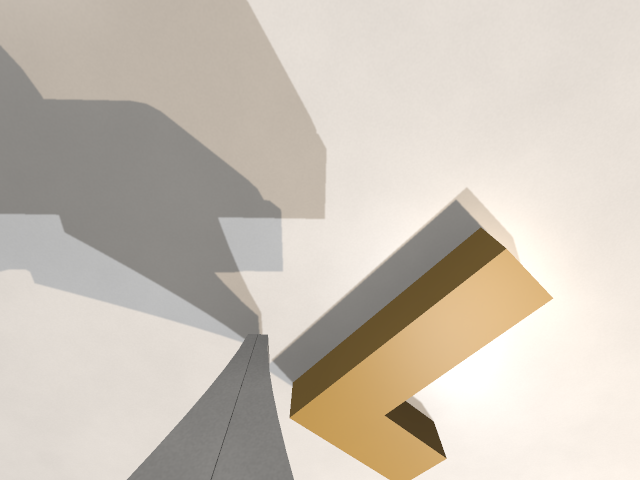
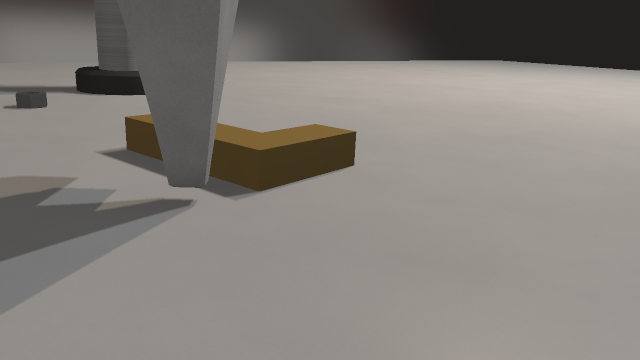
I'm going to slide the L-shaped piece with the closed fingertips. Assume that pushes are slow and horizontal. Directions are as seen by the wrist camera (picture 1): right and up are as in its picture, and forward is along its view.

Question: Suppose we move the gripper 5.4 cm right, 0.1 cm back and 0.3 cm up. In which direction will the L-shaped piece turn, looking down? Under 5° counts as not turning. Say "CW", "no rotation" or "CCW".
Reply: CW

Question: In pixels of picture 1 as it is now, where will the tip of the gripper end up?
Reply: [401, 338]

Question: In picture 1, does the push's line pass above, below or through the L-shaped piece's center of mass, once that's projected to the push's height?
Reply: Above it
